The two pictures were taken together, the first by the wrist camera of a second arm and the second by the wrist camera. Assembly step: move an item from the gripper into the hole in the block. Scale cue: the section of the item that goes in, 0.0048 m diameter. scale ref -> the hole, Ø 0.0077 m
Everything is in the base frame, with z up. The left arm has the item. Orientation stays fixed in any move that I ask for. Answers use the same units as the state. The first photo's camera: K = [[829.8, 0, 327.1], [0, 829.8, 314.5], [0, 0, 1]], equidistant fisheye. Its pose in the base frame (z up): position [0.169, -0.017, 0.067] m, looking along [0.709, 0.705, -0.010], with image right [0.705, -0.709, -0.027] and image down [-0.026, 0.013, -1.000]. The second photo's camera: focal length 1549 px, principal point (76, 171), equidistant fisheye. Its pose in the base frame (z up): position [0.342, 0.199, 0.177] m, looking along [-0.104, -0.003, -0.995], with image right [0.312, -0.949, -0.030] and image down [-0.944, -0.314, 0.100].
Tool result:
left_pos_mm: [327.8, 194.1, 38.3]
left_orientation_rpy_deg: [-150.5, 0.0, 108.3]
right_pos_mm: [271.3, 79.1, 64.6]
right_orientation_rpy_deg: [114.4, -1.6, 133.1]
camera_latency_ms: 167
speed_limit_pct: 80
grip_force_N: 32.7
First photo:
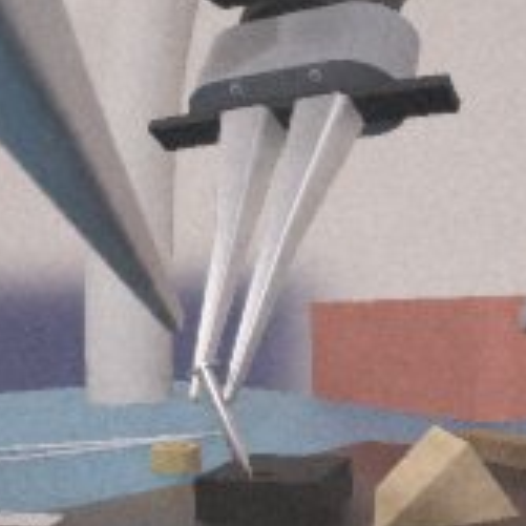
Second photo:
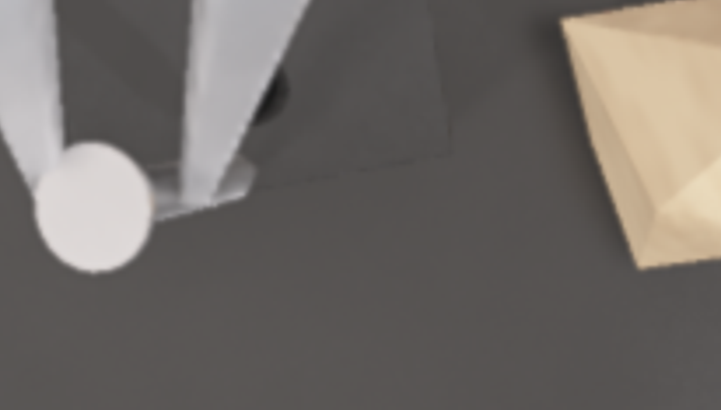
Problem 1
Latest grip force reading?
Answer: 32.7 N
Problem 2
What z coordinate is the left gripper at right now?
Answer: 38.3 mm
